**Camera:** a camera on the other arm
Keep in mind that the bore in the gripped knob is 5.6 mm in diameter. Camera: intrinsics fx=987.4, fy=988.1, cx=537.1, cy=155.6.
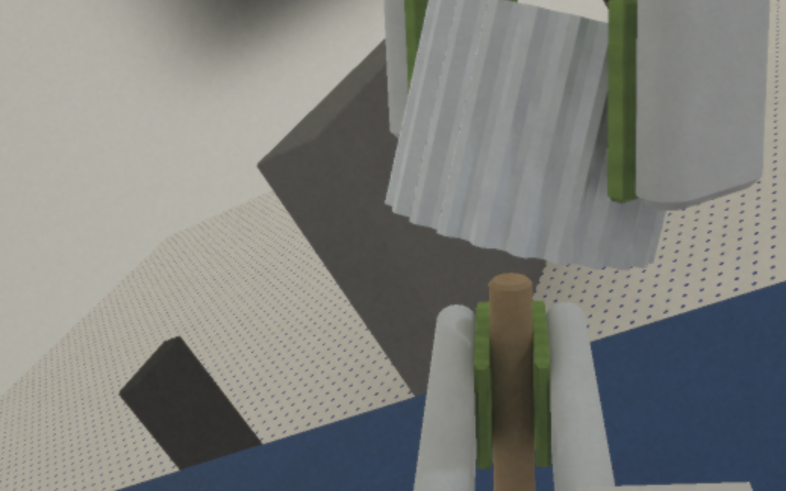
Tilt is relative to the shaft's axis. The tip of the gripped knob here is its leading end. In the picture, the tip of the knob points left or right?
left
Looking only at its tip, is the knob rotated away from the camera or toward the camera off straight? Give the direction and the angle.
Toward the camera, 7°
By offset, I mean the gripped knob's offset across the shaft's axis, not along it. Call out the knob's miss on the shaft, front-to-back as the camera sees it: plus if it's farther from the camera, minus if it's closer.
-20.1 mm
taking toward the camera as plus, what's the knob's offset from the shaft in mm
+20.1 mm
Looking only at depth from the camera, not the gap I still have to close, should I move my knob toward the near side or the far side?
Toward the far side.
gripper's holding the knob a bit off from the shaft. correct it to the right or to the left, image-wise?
to the left
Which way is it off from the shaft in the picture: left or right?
Right
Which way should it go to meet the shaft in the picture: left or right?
Left
